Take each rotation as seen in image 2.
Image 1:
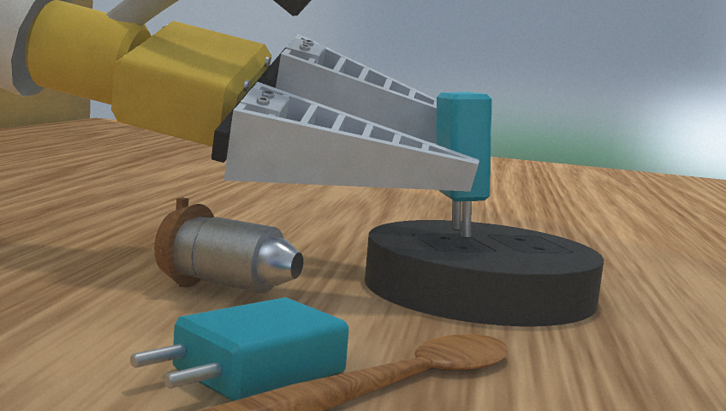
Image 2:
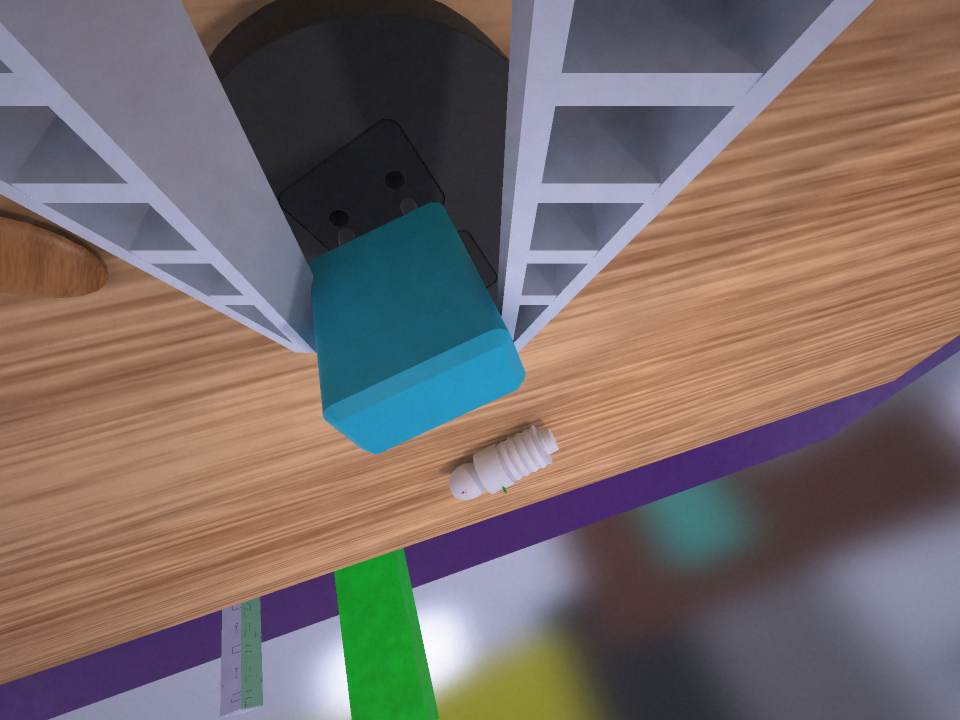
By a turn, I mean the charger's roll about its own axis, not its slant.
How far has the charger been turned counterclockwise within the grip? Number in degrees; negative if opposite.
+18
